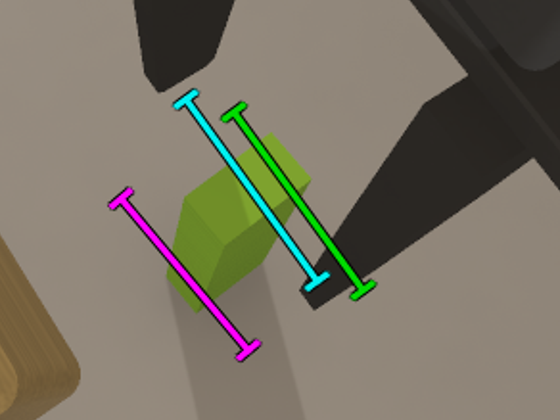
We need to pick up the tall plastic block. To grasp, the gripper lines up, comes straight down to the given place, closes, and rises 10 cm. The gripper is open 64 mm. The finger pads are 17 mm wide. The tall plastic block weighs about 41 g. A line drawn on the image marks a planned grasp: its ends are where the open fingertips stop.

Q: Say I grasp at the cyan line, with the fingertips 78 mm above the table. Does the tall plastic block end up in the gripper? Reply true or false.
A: true
